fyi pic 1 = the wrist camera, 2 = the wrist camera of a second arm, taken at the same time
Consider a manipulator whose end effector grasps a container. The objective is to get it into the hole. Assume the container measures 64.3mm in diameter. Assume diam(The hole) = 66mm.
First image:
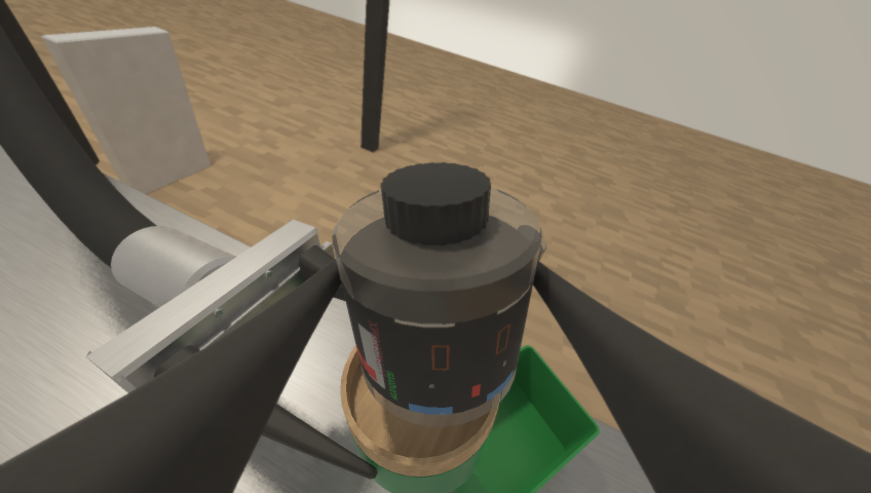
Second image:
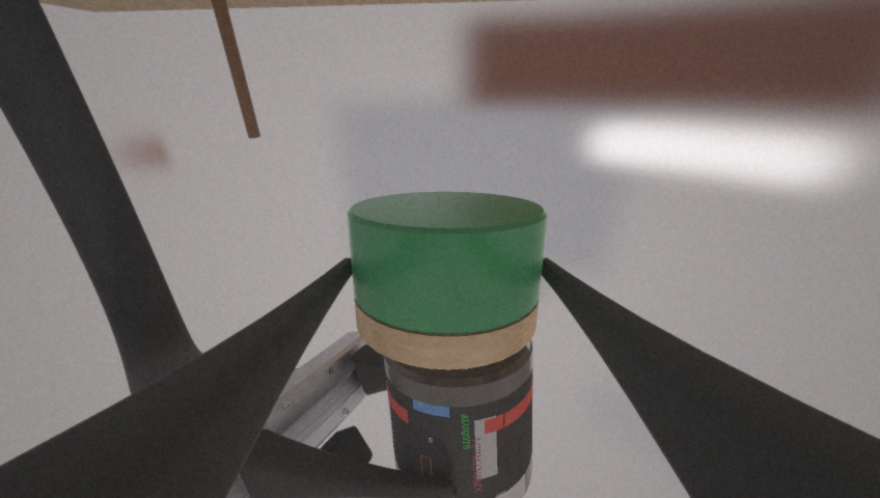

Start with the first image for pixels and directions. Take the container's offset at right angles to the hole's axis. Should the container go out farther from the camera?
No
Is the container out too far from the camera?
Yes
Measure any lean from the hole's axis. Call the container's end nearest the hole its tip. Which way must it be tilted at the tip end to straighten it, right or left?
left
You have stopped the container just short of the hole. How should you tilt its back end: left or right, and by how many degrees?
Right, 2°
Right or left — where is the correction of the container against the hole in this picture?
Left
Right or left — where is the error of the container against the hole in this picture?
Right
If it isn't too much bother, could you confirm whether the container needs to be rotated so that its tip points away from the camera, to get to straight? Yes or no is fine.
Yes
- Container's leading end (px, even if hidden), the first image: (438, 351)
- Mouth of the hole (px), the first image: (421, 373)
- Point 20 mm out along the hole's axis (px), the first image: (421, 347)
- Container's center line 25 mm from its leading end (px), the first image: (438, 309)
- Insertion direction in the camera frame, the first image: [-0.02, 0.78, 0.62]
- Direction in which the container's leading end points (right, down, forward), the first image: [0.02, 0.84, 0.55]
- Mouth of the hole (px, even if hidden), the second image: (445, 312)
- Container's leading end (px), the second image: (456, 335)
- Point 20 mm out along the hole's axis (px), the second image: (445, 354)
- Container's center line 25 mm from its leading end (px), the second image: (459, 385)
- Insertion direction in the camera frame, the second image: [0.00, -0.96, -0.30]
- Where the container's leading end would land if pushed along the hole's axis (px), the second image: (457, 305)
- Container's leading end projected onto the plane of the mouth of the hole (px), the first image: (437, 369)
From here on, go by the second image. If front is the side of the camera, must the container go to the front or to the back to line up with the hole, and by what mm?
To the front, 6.0 mm.
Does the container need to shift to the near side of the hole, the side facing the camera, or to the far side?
near
